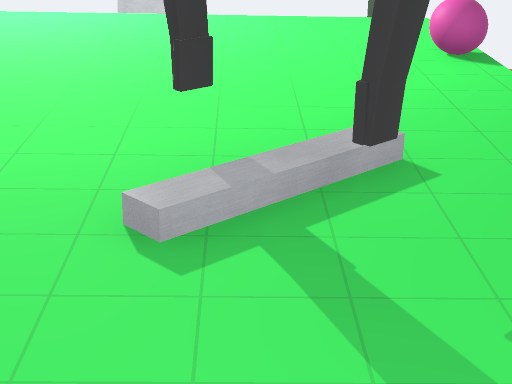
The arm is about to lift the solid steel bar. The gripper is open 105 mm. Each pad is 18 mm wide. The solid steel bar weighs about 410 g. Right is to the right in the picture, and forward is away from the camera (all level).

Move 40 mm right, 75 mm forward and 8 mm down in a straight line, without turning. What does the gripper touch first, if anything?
Nothing
